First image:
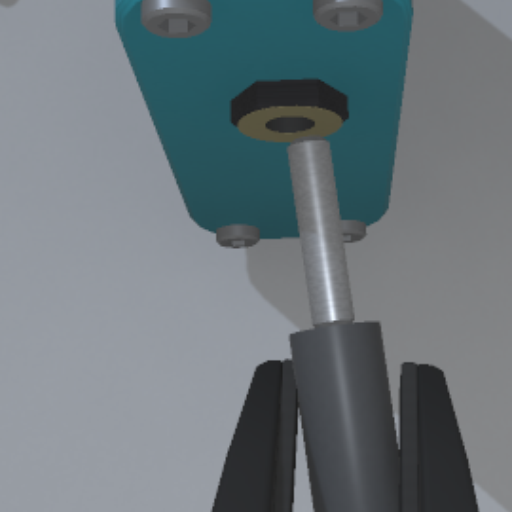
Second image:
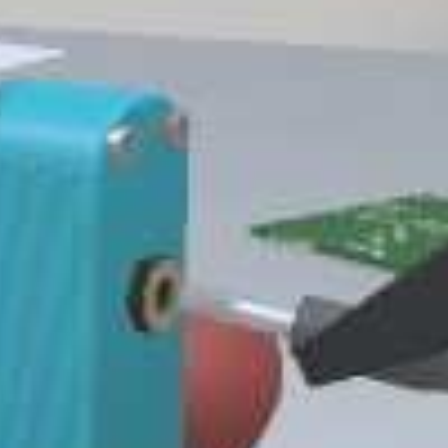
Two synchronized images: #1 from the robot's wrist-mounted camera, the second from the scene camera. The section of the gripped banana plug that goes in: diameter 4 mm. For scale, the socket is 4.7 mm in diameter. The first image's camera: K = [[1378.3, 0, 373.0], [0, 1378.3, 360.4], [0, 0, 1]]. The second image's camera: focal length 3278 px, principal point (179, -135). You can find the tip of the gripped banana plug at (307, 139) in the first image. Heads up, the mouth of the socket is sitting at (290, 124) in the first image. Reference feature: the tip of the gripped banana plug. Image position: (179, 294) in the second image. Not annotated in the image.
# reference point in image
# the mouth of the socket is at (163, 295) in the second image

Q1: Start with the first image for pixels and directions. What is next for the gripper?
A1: Swing the gripped banana plug's tail end 5 deg left and 7 deg toward the camera, pivoting on its leading end. Move the gripped banana plug 1.6 mm left. Then push it straight in.

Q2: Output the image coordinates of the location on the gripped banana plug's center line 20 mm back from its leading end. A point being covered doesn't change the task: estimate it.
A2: (337, 350)

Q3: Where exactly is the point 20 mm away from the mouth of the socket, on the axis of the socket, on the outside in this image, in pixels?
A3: (299, 333)

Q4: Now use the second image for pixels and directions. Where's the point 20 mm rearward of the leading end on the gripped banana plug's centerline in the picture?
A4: (316, 330)

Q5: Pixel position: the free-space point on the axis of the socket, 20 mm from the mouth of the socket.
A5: (295, 316)

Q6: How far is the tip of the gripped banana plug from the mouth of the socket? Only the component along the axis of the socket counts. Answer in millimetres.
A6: 1.5 mm

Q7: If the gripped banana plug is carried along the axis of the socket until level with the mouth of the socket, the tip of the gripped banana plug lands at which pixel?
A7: (169, 292)

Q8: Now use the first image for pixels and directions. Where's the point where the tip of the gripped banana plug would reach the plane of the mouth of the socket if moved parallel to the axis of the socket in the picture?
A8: (306, 123)

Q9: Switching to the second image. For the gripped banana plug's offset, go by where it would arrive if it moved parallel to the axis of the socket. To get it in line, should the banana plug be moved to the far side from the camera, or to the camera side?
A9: To the camera side, 1.5 mm.

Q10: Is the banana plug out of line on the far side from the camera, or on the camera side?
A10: On the far side from the camera, 1.5 mm.

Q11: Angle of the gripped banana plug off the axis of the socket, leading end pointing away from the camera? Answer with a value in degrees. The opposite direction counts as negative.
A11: -7
